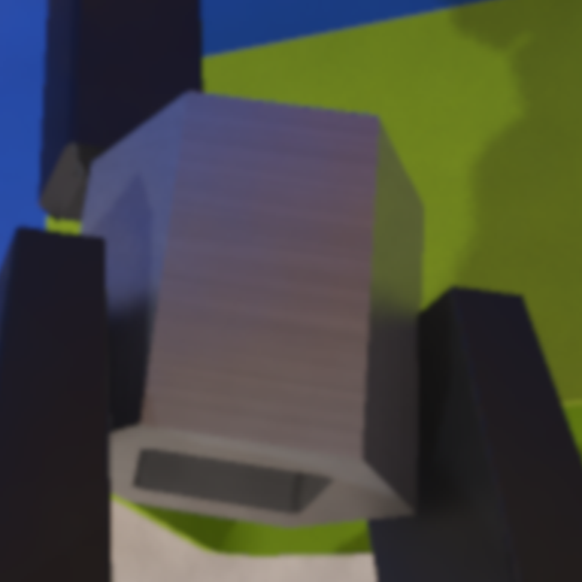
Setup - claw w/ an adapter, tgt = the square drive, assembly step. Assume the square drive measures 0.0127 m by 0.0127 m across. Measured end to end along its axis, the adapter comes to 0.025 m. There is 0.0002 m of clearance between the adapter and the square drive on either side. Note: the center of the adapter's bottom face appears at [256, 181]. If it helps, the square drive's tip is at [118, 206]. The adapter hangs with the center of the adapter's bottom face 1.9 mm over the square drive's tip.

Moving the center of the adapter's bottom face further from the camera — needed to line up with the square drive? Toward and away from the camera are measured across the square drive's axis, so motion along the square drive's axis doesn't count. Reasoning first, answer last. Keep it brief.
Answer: Leading end at [256, 181], square drive at [118, 206]
Gap along the axis ≈ 1.9 mm
Pushed straight on, it lands at [255, 161]
Its miss has a component of 40.8 px nearer to the camera
Scale that way ≈ 5.49 px/mm
Offset = 40.8 / 5.49 = 7.4 mm
Final answer: yes

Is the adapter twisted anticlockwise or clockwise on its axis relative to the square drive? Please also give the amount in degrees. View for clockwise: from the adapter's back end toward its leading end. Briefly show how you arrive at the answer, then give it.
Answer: Across its leading end, its midline runs from [103, 160] to [414, 203]
Matched to the square drive, that would run from [109, 140] to [397, 221]
So it's rolled about 15° anticlockwise
Final answer: anticlockwise, 15°

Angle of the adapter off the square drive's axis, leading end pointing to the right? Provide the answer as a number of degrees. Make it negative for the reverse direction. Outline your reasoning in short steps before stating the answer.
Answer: Leading end at [256, 181]
20 mm back along its center line: [232, 414]
If it were straight, that would be at [268, 419]
The difference has a component of 35.8 px to the left
At about 13.65 px/mm, that's 35.8 / 13.65 = 2.6 mm
Its back end leans asin(2.6 / 20) = 7° that way, so its leading end points to the right
Final answer: 7

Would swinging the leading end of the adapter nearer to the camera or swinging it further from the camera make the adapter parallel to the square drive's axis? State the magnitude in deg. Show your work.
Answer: If it were straight, the adapter would be seen about 62° from end-on
It's seen about 60° from end-on
Its back end leans 62 - 60 = 2° nearer to the camera, so its leading end points further from the camera
Final answer: nearer, 2°

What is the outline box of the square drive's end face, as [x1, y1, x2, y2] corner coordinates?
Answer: [48, 170, 193, 237]

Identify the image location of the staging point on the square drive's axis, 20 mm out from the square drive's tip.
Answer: [115, 420]

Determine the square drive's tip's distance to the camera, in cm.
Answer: 9.3 cm

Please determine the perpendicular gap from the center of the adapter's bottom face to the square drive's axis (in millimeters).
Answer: 14.0 mm
